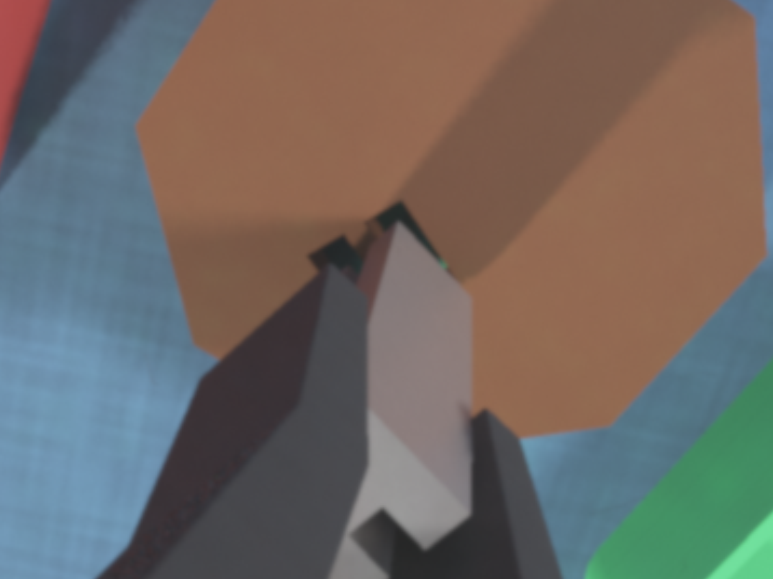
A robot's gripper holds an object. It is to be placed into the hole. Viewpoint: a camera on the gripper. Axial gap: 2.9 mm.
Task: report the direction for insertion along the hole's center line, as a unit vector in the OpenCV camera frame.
[0.03, -0.33, 0.94]

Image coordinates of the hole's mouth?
[383, 271]

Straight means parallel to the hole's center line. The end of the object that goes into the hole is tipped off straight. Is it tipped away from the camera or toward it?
away

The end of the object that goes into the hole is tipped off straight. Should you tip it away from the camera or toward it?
toward

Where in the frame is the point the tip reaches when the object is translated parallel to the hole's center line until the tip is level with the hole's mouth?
[395, 283]

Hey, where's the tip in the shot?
[396, 293]

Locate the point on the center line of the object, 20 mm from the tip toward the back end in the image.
[382, 351]

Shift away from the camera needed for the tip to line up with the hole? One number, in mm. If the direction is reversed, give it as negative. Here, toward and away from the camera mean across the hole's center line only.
-1.9

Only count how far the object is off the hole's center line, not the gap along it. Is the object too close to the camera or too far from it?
Too far

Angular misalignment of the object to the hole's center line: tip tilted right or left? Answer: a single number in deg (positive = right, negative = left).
6

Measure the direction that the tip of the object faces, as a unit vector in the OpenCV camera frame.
[0.14, -0.20, 0.97]

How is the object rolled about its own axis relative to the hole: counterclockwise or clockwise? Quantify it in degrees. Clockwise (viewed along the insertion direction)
12 degrees counterclockwise

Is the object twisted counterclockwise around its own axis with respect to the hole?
yes
